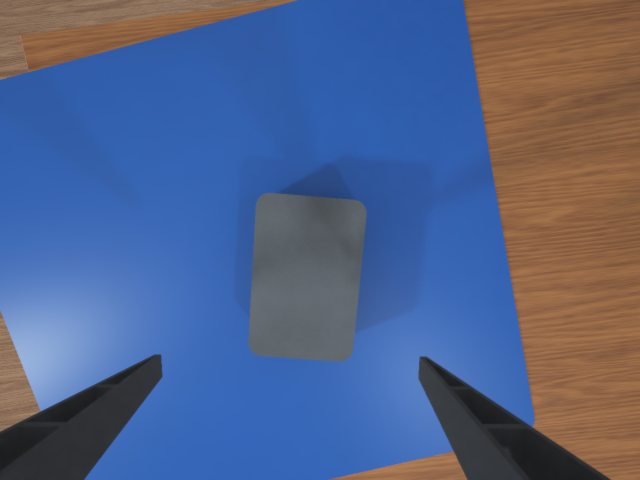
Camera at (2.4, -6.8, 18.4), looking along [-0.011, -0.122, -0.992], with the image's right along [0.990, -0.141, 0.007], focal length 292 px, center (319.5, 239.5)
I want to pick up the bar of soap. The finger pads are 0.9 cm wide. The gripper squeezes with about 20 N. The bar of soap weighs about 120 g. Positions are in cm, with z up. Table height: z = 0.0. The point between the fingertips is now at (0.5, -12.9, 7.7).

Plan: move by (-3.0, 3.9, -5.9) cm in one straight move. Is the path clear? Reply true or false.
false
